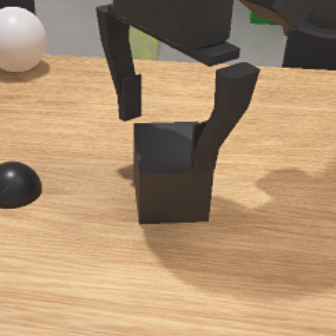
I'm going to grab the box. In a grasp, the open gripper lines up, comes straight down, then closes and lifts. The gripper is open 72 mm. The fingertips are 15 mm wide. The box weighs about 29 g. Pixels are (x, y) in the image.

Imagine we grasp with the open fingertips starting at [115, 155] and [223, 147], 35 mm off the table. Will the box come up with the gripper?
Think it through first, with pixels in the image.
Way in: clear.
The fingers overlap it by 5 mm from their tips.
Width at the pads: 46 mm
Once gripped, the pads press on it head-on.
Weight: about 29 g
Center of mass: [169, 170], 1 mm horizontally from the middle of where it's gripped
The pads can hold that.
Answer: Yes
